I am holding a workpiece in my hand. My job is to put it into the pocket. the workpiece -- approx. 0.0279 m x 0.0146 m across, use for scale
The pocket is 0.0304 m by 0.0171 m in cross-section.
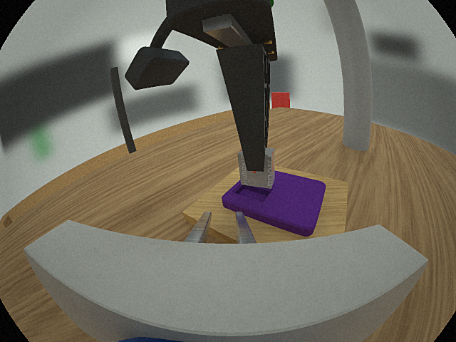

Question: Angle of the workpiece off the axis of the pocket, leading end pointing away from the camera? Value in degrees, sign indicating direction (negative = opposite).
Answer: 2
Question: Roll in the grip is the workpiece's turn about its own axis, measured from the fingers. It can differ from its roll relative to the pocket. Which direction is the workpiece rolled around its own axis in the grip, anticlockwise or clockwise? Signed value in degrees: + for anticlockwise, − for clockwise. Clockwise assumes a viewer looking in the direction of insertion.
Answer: -8
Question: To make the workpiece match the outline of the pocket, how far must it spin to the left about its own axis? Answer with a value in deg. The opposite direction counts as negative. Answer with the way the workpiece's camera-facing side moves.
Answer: 11
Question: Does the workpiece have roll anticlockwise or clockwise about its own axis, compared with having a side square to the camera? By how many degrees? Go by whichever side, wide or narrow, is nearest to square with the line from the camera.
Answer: 17 deg clockwise
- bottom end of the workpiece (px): x=258, y=182
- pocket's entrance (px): x=252, y=190
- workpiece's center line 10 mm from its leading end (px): x=257, y=173
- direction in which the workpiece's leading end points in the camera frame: [0.13, 0.84, 0.52]
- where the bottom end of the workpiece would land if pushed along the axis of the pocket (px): x=258, y=191
